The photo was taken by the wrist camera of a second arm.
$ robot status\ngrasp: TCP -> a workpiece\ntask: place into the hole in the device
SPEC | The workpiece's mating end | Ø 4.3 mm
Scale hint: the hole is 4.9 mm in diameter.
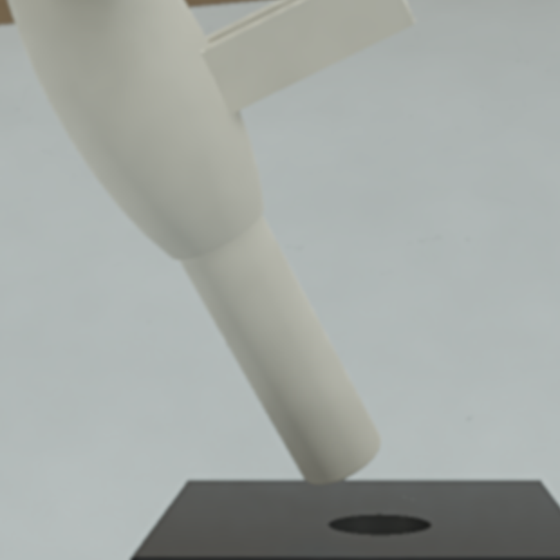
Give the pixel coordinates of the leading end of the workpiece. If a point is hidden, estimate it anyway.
(342, 458)

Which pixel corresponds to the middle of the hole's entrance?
(379, 524)

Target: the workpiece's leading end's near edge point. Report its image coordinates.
(349, 478)

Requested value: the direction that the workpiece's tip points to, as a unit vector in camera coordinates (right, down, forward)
[0.43, 0.81, 0.40]

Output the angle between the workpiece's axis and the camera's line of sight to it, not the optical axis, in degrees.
63 deg

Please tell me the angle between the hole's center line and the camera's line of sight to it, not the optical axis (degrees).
78 deg

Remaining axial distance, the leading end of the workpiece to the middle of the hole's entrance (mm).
2.8 mm

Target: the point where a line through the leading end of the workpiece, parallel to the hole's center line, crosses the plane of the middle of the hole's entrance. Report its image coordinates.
(342, 514)

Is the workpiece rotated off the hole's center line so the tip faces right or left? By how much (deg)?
Right, 25 deg

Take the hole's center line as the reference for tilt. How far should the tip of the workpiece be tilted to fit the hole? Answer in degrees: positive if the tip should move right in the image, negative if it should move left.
-25°

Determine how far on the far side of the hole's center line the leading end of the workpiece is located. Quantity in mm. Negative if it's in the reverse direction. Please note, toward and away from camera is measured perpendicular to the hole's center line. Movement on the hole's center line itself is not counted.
2.3

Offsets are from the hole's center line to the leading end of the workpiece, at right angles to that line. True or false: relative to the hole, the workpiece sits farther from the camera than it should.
True

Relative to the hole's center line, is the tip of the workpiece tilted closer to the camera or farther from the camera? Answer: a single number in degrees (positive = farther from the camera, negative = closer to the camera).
22

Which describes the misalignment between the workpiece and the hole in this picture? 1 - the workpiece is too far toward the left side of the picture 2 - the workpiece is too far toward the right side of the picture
1

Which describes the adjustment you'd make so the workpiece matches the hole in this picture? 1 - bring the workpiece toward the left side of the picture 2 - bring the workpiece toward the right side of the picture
2
